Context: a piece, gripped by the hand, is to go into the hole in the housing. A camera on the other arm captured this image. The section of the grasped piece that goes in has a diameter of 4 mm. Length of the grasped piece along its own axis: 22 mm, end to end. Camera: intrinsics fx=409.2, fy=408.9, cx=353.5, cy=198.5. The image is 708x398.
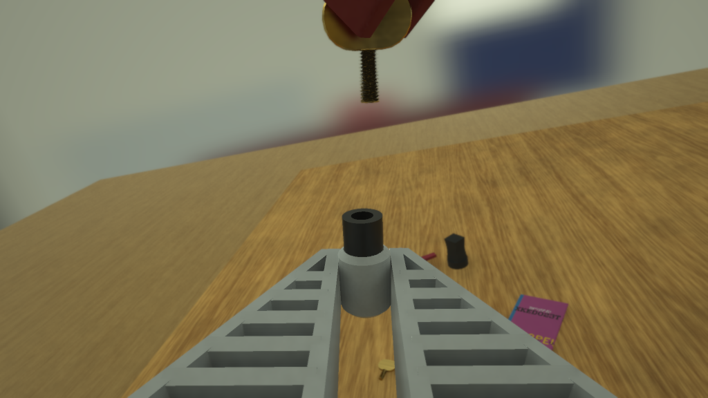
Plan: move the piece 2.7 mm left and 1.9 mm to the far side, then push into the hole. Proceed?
Yes. It's already straight, so go ahead.
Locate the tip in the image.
(370, 102)
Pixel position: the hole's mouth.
(362, 215)
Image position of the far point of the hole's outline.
(362, 211)
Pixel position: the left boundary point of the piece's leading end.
(360, 102)
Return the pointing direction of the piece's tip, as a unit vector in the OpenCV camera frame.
[0.05, 0.94, 0.33]
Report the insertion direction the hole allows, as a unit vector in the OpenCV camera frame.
[0.05, 0.94, 0.33]
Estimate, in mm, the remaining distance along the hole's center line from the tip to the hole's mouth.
25.2 mm
